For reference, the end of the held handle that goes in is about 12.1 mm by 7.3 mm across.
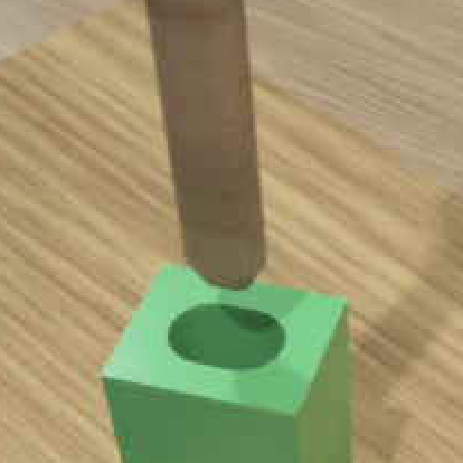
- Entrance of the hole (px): [226, 336]
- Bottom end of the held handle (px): [228, 278]
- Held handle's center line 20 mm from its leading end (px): [213, 159]
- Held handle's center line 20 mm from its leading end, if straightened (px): [213, 159]
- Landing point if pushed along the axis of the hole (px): [234, 323]
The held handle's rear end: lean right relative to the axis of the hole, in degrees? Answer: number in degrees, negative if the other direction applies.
0
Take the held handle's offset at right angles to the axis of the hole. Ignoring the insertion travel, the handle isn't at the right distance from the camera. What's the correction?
Bring it closer to the camera.
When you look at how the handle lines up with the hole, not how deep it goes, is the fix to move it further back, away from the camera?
No
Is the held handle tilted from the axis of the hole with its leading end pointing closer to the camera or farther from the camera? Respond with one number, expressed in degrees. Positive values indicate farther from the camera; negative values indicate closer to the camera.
0
